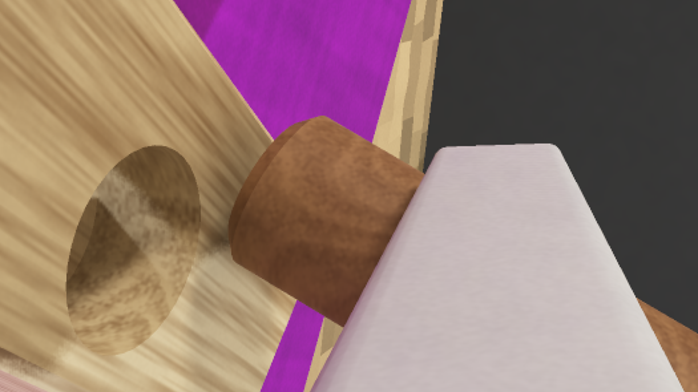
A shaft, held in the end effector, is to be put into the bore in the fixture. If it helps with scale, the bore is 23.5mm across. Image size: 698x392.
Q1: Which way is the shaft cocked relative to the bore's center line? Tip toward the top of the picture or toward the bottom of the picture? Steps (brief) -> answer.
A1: Tip at [269, 181]
10 mm back along its center line: [337, 222]
If it were straight, that would be at [342, 199]
The difference has a component of 22.8 px toward the bottom of the picture
At about 8.14 px/mm, that's 22.8 / 8.14 = 2.8 mm
Its back end leans asin(2.8 / 10) = 16° that way, so its tip points toward the top of the picture
So: Up

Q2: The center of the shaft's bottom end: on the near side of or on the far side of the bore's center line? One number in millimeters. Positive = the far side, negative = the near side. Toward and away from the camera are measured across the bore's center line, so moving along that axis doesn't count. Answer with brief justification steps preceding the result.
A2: Tip at [269, 181], bore at [139, 250]
Gap along the axis ≈ 4.3 mm
Pushed straight in, it lands at [238, 174]
Its miss has a component of 74.8 px to the far side
Scale that way ≈ 4.46 px/mm
Offset = 74.8 / 4.46 = 16.8 mm
So: 16.8

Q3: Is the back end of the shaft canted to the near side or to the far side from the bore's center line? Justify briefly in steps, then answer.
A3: If it were straight, the shaft would be seen about 63° from end-on
It's seen about 74° from end-on
Its back end leans 74 - 63 = 11° to the far side, so its tip points to the near side
So: Far side
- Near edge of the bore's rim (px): [73, 239]
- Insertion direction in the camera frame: [-0.94, -0.22, 0.24]
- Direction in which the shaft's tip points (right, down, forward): [-0.86, -0.50, 0.09]
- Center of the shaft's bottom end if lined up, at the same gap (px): [174, 259]
